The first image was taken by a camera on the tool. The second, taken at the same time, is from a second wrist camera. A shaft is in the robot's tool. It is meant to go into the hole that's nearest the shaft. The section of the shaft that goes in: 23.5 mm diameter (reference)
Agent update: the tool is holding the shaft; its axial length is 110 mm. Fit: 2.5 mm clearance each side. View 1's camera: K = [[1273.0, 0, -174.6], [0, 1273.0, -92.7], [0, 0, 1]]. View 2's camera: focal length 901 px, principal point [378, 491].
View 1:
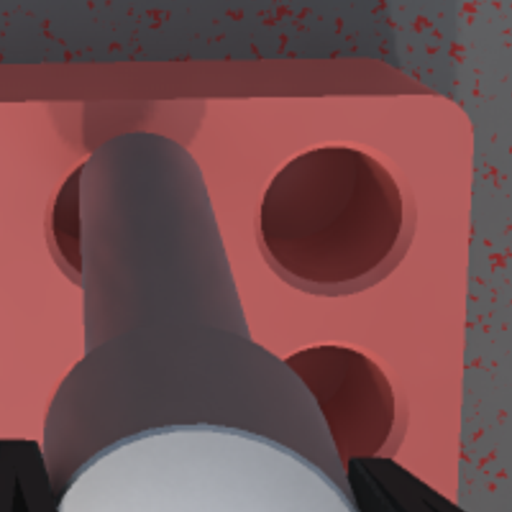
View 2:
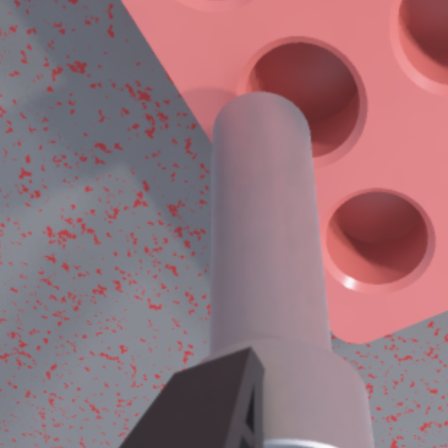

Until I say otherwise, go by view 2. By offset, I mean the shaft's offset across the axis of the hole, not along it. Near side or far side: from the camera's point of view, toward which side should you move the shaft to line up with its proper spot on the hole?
Near side
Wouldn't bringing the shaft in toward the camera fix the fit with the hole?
Yes
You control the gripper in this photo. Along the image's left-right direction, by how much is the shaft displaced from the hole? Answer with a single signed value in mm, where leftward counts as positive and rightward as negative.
+8.1 mm
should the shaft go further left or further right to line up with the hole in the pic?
further right
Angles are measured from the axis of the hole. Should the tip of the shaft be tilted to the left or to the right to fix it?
The tip should be tilted to the right.
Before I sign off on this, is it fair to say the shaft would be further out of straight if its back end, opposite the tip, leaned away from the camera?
Yes
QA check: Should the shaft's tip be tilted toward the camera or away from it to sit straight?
The tip should be tilted 7° away from the camera.
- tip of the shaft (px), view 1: [141, 191]
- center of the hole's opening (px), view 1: [125, 222]
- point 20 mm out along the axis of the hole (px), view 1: [150, 262]
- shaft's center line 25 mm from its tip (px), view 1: [150, 245]
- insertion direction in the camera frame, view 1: [0.01, -0.13, 0.99]
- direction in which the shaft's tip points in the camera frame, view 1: [0.18, -0.16, 0.97]
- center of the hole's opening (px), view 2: [301, 106]
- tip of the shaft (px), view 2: [261, 138]
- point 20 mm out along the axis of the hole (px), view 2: [296, 141]
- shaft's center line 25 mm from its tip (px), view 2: [264, 200]
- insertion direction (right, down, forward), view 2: [0.00, -0.71, 0.71]
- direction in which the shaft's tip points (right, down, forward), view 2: [-0.10, -0.80, 0.59]
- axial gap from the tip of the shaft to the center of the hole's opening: 9.8 mm
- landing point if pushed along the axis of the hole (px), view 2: [265, 121]
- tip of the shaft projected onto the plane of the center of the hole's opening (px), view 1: [129, 174]
